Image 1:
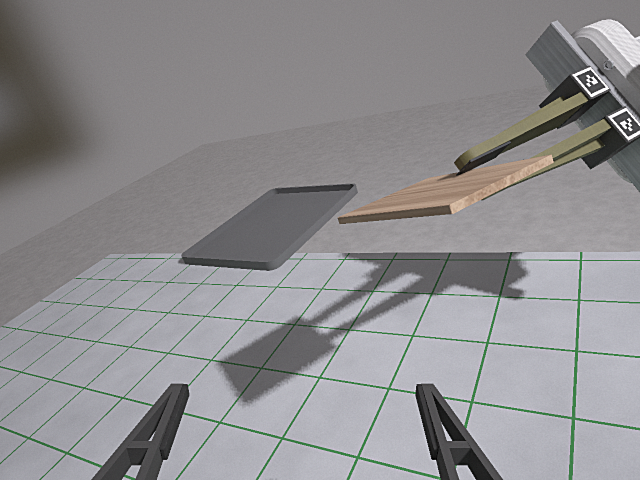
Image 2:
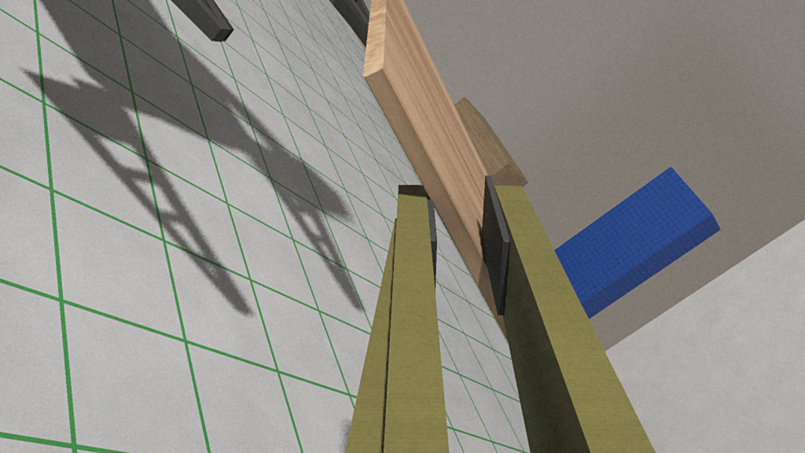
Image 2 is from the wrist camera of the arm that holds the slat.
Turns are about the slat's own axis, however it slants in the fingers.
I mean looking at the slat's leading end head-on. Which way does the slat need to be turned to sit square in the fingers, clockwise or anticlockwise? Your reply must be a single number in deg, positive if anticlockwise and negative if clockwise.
+26.4

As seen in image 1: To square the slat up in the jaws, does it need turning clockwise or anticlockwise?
Anticlockwise

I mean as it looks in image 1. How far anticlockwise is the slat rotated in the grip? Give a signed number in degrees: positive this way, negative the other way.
-26.4
